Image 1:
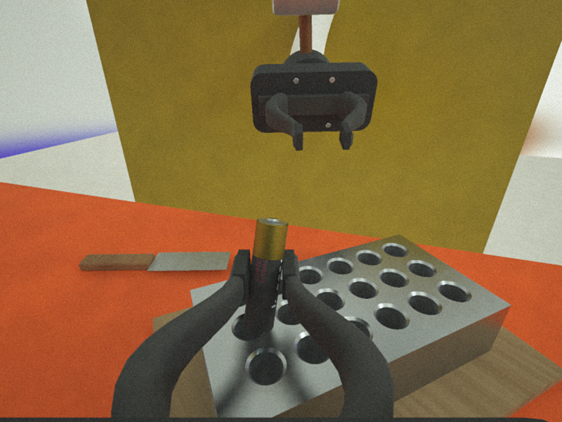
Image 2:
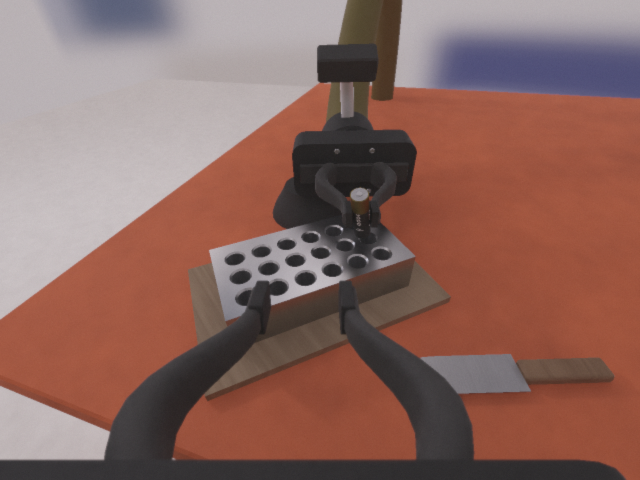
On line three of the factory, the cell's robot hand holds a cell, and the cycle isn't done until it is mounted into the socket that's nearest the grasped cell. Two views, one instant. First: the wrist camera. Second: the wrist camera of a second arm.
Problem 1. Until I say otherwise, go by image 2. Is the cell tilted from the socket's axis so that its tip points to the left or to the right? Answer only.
right
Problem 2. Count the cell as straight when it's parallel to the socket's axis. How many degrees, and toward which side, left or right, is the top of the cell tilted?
5 degrees, left
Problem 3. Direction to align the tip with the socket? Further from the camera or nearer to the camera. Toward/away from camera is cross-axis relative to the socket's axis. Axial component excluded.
nearer
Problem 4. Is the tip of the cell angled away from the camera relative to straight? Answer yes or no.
yes
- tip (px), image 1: (258, 324)
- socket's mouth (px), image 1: (249, 325)
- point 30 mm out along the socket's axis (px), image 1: (246, 276)
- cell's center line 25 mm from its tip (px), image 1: (265, 274)
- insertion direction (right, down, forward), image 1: [0.00, 0.90, 0.44]
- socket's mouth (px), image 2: (367, 237)
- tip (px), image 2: (362, 232)
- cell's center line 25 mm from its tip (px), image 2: (361, 214)
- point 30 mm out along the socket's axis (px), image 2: (370, 209)
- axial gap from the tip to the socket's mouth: 4 mm
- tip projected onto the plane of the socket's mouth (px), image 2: (362, 235)
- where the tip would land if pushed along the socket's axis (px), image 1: (258, 331)
